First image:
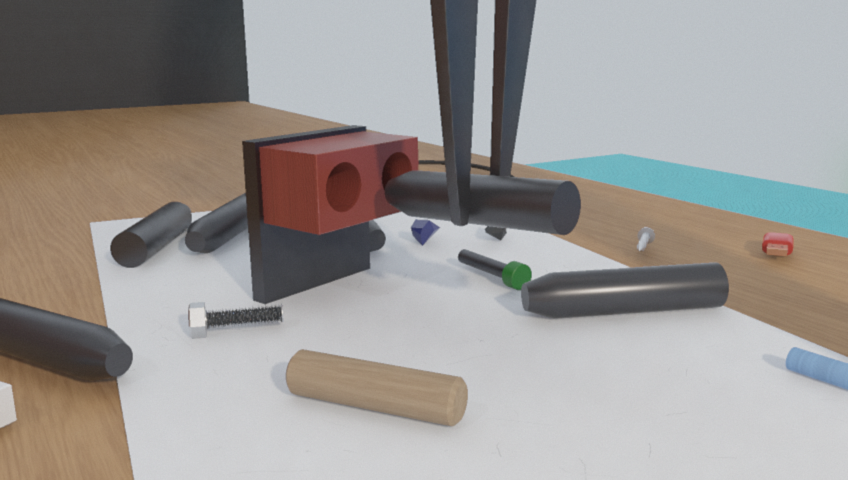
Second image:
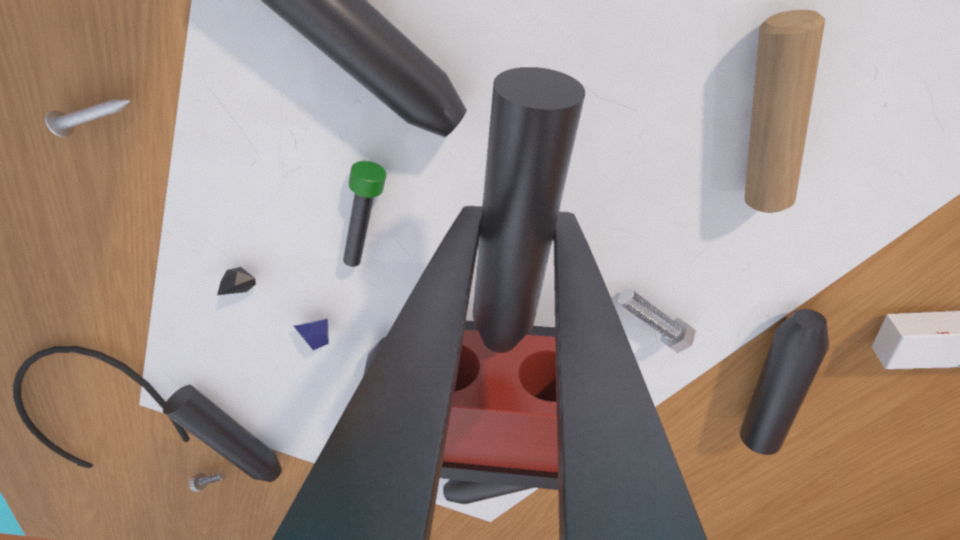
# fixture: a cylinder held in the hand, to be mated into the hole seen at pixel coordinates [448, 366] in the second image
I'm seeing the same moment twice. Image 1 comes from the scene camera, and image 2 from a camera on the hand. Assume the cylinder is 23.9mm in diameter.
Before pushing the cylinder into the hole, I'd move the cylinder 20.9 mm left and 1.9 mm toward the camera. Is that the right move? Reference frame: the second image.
No. Swing the cylinder's tail end 3° left and 4° away from the camera, pivoting on its tip. Then make that move, and push it straight in.
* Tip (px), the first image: (394, 191)
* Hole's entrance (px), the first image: (397, 175)
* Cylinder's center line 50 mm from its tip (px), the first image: (467, 198)
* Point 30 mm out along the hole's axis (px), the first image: (440, 181)
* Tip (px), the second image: (499, 338)
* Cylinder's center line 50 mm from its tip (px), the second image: (514, 246)
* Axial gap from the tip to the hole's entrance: 15.4 mm
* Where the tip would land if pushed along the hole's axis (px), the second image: (498, 362)
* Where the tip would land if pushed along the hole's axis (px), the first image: (372, 188)
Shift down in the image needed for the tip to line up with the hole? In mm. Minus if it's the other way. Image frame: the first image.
-8.9
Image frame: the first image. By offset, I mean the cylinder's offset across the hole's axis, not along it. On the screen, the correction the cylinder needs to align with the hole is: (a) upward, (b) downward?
(a) upward
